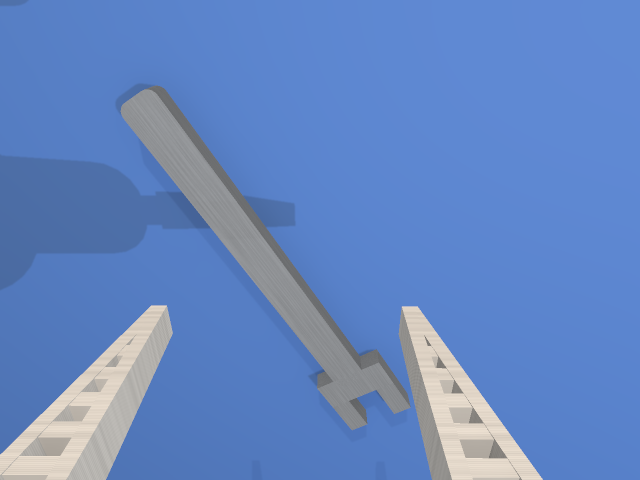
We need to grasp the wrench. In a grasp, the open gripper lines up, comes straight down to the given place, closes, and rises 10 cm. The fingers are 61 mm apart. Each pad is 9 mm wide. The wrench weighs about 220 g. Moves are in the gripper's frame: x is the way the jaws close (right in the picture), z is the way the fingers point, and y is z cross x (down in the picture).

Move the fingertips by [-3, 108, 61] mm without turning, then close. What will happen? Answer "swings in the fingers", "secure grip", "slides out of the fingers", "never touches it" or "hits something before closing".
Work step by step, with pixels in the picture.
Open fingertips: [237, 411] and [355, 412]
Their height above the table: 4 mm
Way in: a finger hits the wrench at [362, 425].
Answer: hits something before closing

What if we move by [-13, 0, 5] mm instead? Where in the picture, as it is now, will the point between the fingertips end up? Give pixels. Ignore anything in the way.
[240, 308]
